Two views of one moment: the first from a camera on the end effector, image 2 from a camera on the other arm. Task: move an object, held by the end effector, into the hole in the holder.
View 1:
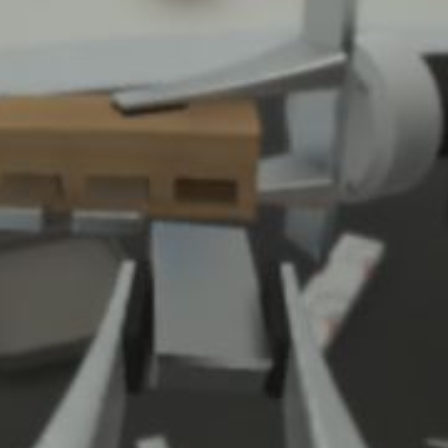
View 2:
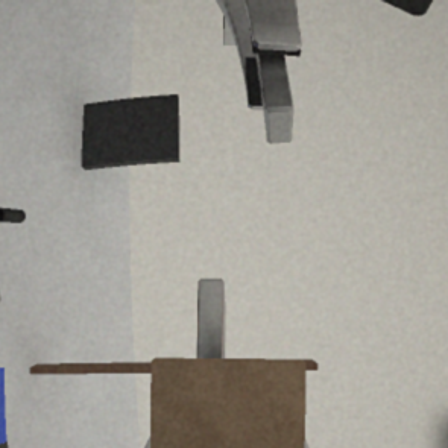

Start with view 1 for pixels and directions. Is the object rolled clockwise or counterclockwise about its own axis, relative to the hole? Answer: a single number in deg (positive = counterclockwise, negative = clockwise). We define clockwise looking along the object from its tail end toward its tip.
-6.3

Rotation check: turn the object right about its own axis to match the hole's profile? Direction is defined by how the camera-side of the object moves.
no

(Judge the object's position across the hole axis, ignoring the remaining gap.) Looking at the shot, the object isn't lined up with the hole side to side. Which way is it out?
Left

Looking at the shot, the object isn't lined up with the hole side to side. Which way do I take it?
Right

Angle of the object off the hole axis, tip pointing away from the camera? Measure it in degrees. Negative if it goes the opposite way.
-2.6

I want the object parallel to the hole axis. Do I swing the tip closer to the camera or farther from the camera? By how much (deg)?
2.6 deg farther

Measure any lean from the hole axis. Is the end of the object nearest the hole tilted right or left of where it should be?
left

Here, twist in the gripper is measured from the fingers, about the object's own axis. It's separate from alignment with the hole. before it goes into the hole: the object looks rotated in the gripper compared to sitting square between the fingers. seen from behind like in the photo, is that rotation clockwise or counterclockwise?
clockwise

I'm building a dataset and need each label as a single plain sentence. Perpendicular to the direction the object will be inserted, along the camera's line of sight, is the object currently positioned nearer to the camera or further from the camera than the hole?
It is positioned nearer to the camera.

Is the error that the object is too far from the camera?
No

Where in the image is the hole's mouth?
[206, 191]

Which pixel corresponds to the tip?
[197, 238]

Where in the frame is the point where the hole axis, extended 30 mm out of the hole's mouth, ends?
[205, 248]

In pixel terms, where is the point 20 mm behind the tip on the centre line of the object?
[204, 307]

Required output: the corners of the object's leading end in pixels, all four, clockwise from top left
[156, 222], [241, 229], [236, 253], [153, 246]

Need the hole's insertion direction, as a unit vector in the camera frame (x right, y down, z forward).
[0.07, -0.42, 0.91]

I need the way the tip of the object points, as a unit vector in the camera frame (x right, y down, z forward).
[-0.01, -0.46, 0.89]

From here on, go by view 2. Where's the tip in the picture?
[279, 128]

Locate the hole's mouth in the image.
[206, 362]

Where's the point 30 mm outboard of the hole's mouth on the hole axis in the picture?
[208, 217]

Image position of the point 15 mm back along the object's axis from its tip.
[273, 81]

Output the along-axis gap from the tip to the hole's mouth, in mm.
55.2

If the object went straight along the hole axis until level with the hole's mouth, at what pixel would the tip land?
[290, 363]

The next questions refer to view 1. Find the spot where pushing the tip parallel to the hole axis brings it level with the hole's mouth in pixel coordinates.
[202, 132]

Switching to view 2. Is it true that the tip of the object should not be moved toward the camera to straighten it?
No
